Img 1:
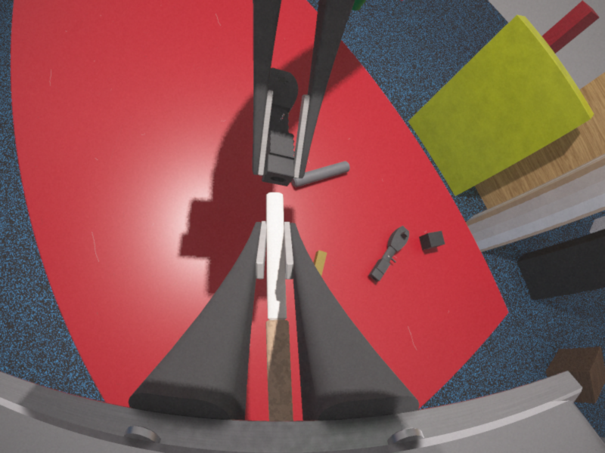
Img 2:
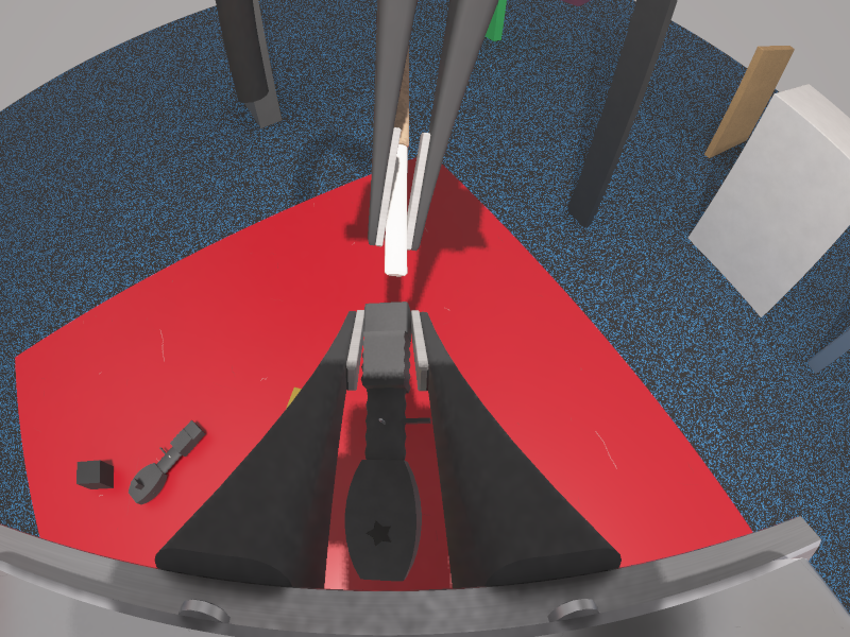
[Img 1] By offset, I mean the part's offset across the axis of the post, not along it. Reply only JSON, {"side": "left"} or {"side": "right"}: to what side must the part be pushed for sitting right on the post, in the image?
{"side": "left"}
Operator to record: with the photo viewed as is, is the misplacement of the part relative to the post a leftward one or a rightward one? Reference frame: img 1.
Rightward
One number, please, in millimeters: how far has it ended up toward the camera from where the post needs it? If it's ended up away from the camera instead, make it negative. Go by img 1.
-3 mm
